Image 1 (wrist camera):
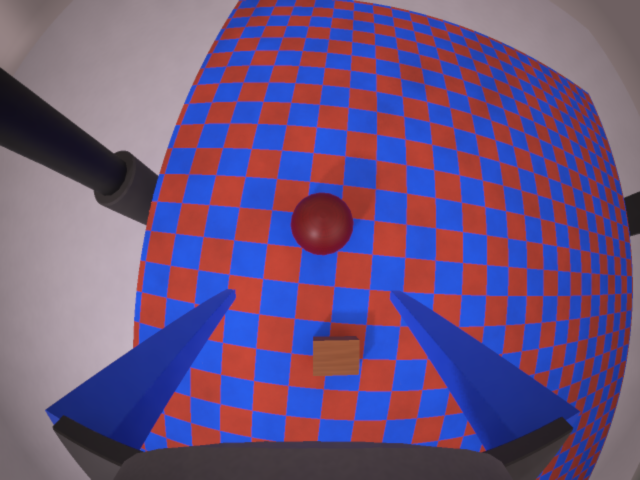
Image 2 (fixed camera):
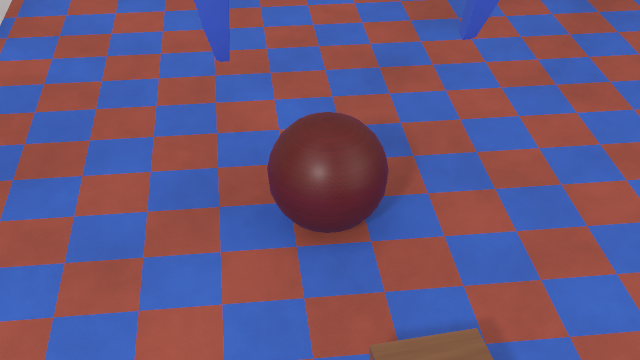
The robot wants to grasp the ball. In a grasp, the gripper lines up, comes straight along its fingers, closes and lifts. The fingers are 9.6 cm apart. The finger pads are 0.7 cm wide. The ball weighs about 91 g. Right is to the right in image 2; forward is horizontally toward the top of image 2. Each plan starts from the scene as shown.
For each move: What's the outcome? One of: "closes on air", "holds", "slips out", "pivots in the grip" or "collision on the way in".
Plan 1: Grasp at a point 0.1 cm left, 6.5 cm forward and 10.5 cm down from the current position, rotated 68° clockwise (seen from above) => holds
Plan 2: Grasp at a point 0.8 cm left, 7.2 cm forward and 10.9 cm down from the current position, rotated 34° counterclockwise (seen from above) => holds
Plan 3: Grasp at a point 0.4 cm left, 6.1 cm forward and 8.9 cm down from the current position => slips out
